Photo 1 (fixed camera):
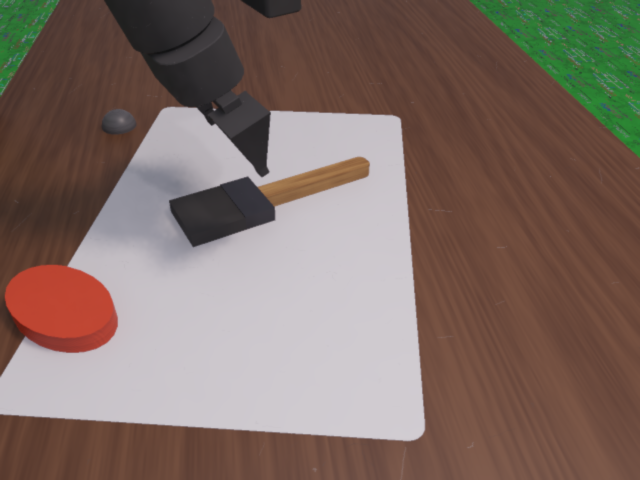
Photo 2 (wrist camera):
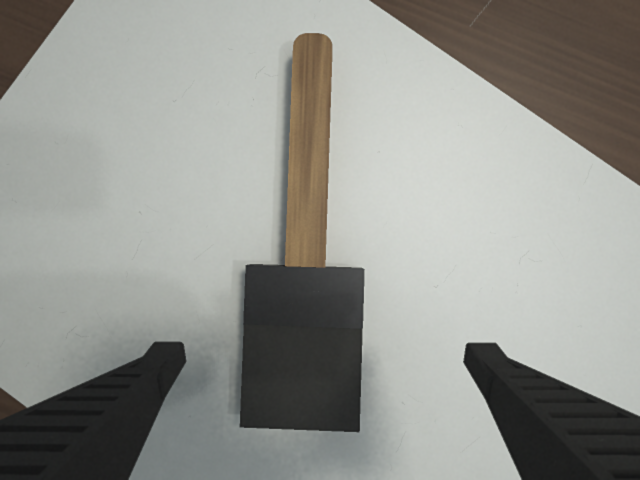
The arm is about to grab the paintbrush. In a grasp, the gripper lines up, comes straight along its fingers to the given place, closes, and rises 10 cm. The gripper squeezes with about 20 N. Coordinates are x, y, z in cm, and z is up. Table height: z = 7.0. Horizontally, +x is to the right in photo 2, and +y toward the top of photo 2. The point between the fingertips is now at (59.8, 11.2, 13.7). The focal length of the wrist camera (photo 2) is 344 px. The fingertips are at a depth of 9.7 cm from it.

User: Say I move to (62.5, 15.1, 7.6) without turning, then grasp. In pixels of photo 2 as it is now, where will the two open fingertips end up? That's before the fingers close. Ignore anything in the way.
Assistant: (296, 227) and (466, 227)

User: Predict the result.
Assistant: A finger hits the paintbrush on the way in.
